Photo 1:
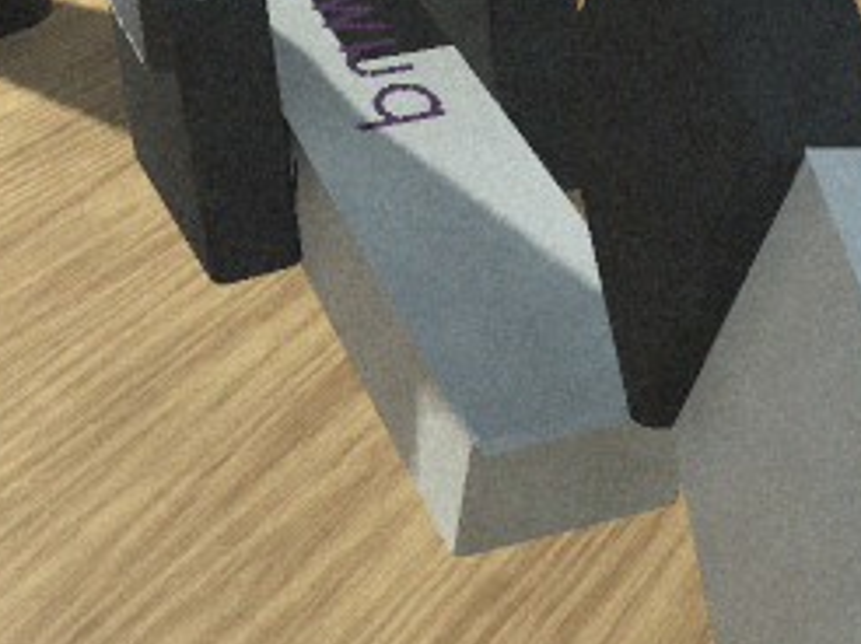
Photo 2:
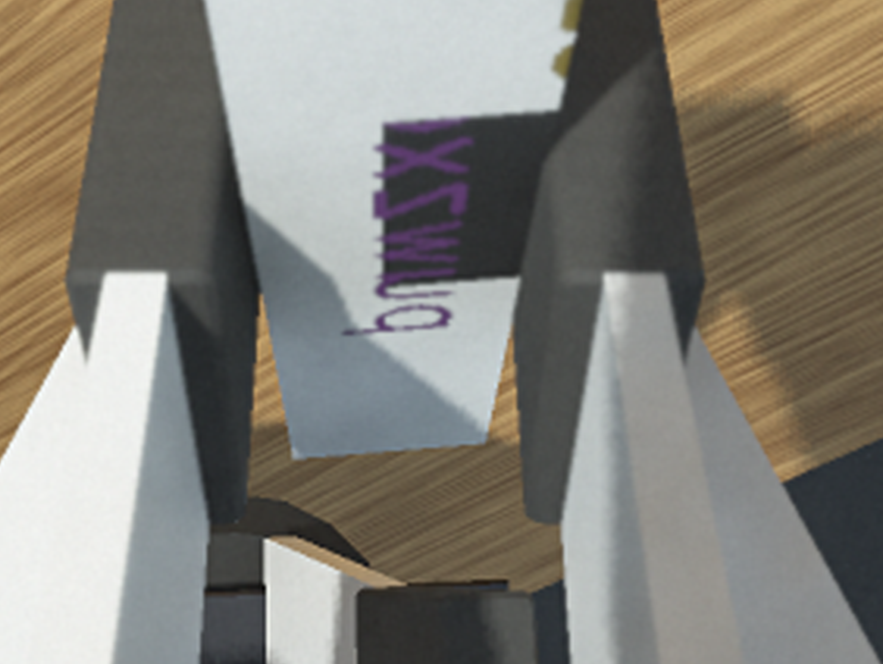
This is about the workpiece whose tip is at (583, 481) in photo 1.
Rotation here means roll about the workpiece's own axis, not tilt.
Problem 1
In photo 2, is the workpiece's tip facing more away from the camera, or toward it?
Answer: away
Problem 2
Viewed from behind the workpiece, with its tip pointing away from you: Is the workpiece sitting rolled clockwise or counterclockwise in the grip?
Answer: counterclockwise
